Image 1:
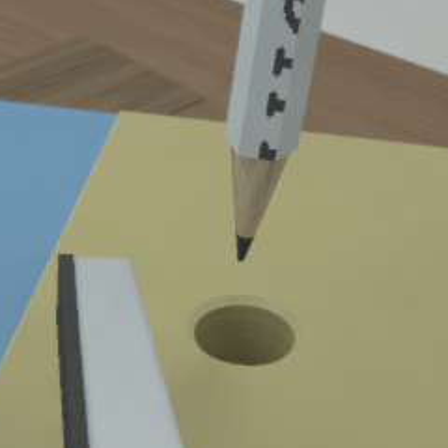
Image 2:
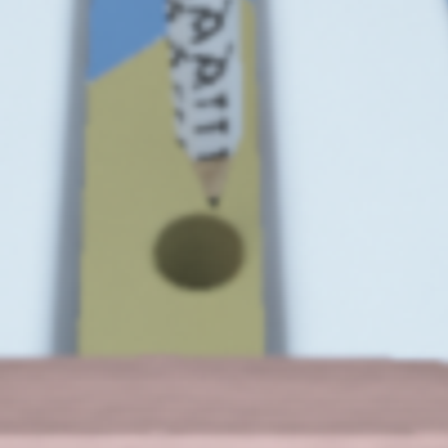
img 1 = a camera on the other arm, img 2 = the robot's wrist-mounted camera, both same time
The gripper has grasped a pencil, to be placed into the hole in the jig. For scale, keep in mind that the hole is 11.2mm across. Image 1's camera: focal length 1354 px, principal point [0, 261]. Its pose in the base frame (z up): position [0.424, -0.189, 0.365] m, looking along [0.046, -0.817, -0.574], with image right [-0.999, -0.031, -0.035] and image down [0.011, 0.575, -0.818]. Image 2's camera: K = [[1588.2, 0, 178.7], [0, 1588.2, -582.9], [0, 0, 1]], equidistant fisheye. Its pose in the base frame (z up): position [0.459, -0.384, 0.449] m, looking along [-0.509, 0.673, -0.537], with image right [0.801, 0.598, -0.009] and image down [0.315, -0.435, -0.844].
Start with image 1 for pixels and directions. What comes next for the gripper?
Swing the pencil's top 4° left, pivoting on its leading end. Shift the pencil 1.4 mm away from the camera. Then push it straight in.
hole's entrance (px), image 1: [244, 328]
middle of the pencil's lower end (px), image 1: [240, 259]
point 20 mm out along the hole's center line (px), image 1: [258, 176]
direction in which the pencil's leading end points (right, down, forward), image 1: [-0.03, 0.80, 0.60]
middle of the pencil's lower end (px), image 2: [214, 206]
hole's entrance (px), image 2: [198, 248]
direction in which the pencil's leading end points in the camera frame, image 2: [0.05, 0.87, 0.48]
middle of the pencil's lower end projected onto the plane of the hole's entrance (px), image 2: [213, 246]
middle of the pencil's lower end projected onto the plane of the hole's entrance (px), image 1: [234, 335]
